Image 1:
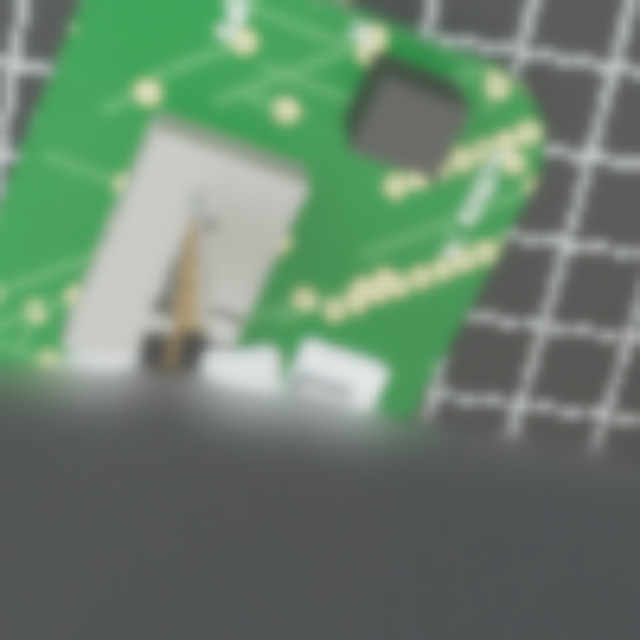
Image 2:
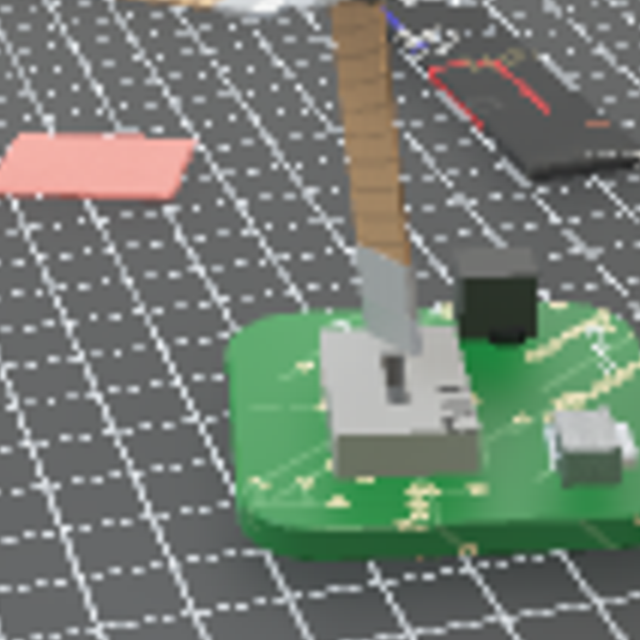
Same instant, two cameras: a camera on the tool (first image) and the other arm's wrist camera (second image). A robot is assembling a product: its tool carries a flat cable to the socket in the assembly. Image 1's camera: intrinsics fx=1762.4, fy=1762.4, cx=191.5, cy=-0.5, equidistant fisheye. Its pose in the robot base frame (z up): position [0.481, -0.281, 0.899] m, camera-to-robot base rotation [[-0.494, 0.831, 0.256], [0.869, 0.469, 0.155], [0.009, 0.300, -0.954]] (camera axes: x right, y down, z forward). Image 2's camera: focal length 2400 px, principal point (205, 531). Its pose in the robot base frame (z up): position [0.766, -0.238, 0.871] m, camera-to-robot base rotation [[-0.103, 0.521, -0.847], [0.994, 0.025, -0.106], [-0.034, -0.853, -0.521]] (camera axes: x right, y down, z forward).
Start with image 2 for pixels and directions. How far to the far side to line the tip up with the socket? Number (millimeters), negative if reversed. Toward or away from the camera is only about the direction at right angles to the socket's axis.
-4.2

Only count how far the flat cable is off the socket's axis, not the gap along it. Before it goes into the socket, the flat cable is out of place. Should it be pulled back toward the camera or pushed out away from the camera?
Pulled back

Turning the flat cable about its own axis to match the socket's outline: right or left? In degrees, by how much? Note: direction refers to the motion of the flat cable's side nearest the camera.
Left, 26 degrees

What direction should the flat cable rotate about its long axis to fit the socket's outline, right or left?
Left

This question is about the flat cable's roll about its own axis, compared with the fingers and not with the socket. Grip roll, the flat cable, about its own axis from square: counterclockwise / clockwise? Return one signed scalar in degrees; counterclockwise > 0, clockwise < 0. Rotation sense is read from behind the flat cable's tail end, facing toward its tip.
0

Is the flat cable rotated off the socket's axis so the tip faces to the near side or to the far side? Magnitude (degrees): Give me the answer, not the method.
Near side, 5 degrees

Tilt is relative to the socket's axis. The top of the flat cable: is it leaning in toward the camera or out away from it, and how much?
Out away from the camera, 5 degrees

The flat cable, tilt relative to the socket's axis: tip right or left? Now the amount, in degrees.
Right, 6 degrees
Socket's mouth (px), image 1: (182, 269)
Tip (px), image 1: (201, 239)
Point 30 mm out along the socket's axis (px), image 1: (184, 440)
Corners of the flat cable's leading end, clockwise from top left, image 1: (191, 186), (204, 185), (210, 292), (197, 293)
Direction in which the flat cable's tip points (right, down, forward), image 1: [0.04, -0.17, 0.98]
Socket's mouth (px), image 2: (396, 378)
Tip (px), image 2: (393, 342)
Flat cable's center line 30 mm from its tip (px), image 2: (362, 65)
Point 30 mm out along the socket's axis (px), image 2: (398, 107)
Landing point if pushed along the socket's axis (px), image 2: (393, 359)
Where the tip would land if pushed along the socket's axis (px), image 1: (200, 230)
